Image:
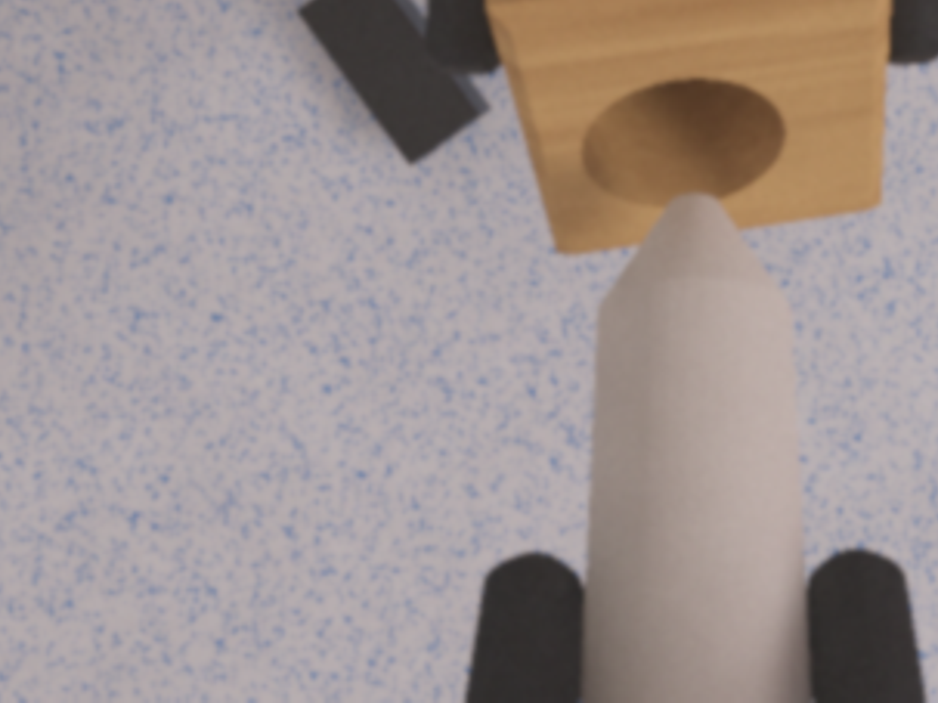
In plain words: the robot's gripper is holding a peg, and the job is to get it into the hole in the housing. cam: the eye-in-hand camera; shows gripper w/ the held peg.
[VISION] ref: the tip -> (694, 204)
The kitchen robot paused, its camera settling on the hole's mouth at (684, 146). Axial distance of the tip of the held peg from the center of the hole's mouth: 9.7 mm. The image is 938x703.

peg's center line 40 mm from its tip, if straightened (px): (745, 571)
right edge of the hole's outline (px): (785, 131)
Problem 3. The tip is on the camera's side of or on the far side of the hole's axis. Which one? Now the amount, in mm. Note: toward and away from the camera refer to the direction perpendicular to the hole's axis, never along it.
camera's side, 1.8 mm
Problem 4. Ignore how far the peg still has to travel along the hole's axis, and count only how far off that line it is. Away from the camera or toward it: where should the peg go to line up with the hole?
Away from it
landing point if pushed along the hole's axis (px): (684, 136)
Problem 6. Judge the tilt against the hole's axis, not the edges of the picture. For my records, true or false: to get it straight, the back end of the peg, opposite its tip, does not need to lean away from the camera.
True
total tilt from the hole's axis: 13°
